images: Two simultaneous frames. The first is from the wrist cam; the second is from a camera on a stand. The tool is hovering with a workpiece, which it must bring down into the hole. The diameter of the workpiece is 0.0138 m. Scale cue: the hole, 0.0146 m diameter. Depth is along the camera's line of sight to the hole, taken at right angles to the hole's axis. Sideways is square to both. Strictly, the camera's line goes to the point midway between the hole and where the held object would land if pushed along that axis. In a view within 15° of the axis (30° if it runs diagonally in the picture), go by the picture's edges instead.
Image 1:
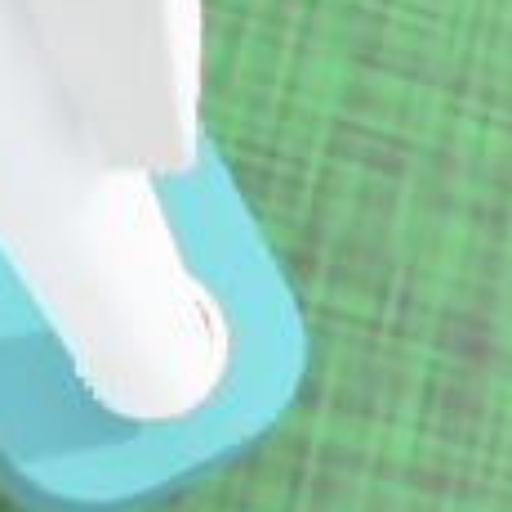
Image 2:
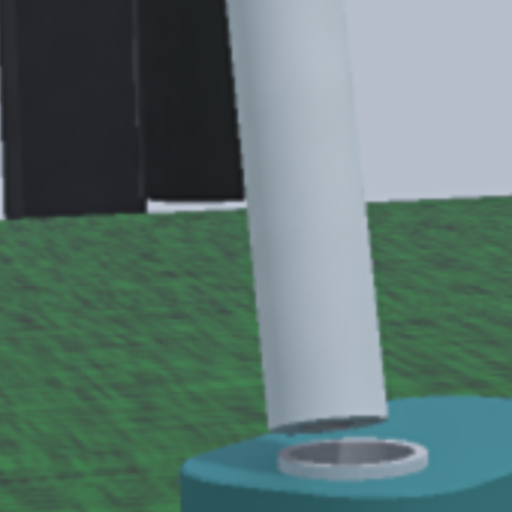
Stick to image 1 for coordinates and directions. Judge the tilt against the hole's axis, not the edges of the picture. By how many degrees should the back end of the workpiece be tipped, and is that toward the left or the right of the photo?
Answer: 17°, toward the right.

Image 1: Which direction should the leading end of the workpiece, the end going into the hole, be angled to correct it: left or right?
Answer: left

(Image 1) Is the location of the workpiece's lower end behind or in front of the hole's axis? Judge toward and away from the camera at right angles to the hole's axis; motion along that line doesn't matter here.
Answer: in front

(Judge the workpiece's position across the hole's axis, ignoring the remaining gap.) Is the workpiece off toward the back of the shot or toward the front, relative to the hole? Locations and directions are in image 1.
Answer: Toward the front

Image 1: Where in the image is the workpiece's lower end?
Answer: [149, 357]

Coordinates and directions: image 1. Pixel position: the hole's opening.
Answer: [150, 340]

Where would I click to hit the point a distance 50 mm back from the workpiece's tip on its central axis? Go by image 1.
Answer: [48, 162]

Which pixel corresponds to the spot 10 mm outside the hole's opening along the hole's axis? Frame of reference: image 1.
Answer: [163, 316]

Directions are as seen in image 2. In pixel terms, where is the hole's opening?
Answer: [352, 452]

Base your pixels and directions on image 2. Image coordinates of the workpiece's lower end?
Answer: [328, 425]

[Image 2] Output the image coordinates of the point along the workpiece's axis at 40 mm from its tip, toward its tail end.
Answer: [294, 88]

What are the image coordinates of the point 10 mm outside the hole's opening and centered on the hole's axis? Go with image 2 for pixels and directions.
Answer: [350, 367]

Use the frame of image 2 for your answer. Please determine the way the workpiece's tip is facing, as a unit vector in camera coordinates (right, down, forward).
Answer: [0.10, 0.98, -0.14]

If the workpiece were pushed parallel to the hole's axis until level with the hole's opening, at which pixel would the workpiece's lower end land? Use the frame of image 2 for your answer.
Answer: [329, 454]

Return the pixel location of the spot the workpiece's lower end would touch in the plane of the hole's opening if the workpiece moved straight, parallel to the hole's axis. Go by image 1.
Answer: [145, 364]

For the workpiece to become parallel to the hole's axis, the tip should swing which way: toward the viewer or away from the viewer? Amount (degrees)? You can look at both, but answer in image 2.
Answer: away, 17°

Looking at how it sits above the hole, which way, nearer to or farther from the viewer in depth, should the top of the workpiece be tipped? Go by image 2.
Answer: Toward the viewer
